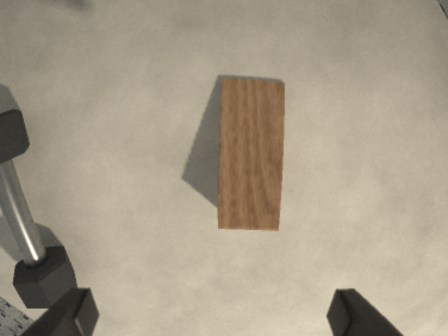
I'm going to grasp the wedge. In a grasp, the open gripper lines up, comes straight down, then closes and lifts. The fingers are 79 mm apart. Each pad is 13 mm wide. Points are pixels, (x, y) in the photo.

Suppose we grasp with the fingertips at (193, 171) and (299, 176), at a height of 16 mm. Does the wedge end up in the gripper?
Yes
